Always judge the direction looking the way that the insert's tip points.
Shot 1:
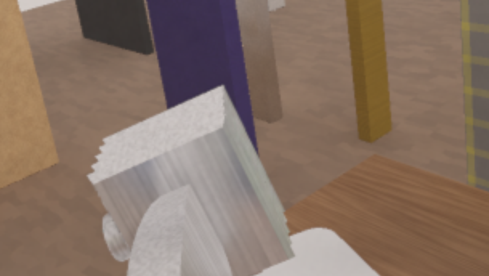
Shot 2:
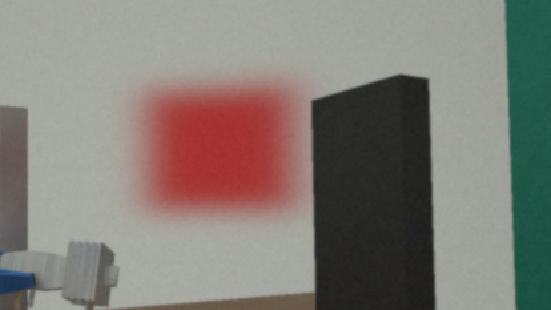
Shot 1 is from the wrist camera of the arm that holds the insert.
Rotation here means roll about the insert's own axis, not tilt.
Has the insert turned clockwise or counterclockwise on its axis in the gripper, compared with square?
counterclockwise
